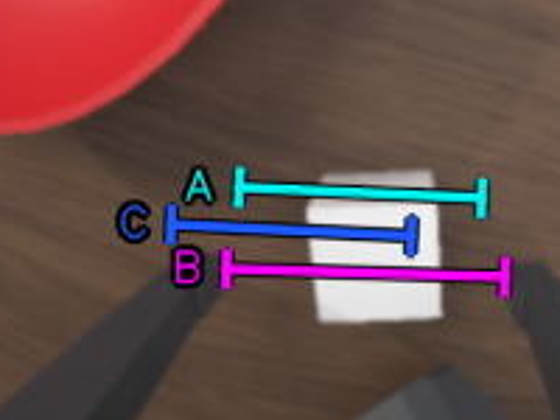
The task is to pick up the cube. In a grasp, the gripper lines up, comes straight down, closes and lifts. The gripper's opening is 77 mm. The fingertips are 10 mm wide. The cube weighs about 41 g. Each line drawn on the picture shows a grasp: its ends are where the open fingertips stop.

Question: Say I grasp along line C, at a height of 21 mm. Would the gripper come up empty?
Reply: Yes
